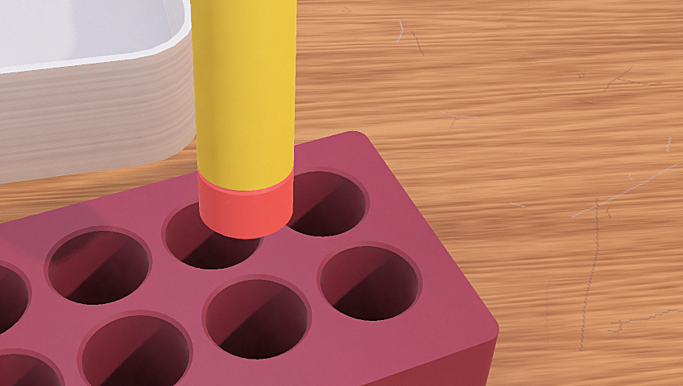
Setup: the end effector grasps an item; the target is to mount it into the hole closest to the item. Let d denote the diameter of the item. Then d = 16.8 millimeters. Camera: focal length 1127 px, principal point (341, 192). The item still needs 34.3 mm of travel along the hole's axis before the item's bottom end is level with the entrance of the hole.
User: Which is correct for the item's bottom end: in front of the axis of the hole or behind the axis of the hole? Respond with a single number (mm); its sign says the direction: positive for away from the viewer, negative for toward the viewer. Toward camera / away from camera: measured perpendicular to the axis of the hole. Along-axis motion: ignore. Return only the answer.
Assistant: -4.3
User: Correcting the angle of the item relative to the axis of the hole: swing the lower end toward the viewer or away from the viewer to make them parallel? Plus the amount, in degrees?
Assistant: 8° away
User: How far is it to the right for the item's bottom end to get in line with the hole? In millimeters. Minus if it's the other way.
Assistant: +2.0
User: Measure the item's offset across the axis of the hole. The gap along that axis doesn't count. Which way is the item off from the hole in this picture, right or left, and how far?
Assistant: Left, 2.0 mm
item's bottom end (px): (246, 213)
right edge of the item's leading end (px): (287, 213)
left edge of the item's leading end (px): (205, 213)
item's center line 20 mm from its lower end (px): (245, 120)
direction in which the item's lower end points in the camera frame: [-0.04, 0.80, 0.60]
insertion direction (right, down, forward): [-0.05, 0.71, 0.70]
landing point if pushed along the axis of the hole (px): (247, 332)
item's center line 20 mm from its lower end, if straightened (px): (245, 130)
